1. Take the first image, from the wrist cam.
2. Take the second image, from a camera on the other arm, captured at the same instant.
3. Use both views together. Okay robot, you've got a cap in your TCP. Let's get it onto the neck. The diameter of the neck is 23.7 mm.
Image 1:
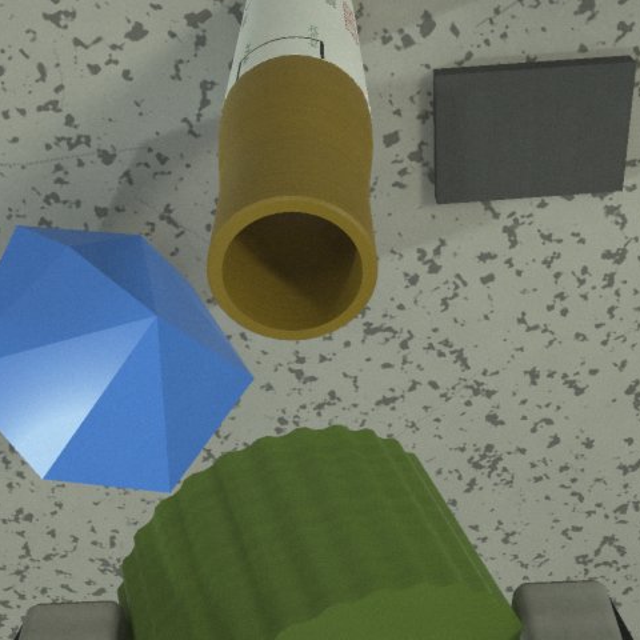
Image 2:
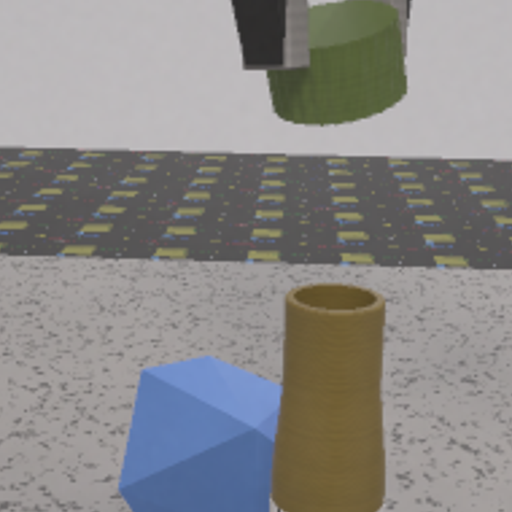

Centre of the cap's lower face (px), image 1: (285, 554)
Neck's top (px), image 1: (292, 273)
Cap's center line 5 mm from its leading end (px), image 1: (302, 598)
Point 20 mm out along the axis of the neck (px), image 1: (290, 365)
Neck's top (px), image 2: (335, 297)
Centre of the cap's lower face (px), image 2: (339, 97)
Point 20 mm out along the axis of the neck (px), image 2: (338, 213)
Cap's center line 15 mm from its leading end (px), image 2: (329, 33)
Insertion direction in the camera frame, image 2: [-0.02, 0.97, 0.26]
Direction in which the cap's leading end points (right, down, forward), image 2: [0.18, 0.85, 0.49]
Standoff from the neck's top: 47 mm
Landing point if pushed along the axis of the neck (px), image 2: (332, 296)
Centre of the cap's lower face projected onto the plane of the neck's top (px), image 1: (292, 279)

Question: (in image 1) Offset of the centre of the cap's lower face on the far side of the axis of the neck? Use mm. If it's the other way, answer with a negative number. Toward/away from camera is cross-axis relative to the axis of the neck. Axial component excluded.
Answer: 1

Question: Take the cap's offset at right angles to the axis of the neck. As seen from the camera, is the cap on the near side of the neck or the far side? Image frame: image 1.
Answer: far

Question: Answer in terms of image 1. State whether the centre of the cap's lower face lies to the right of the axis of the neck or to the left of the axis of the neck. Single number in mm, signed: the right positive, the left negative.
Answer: 0

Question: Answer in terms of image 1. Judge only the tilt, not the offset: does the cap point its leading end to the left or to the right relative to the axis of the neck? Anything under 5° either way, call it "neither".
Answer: Left

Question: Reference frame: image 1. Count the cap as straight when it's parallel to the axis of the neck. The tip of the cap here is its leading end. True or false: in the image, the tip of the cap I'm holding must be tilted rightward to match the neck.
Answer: True

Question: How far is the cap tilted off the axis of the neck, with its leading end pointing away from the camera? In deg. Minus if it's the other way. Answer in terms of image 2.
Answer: 15.7

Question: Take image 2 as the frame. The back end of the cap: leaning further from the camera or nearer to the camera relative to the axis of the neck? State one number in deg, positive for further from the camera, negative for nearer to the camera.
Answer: -15.7
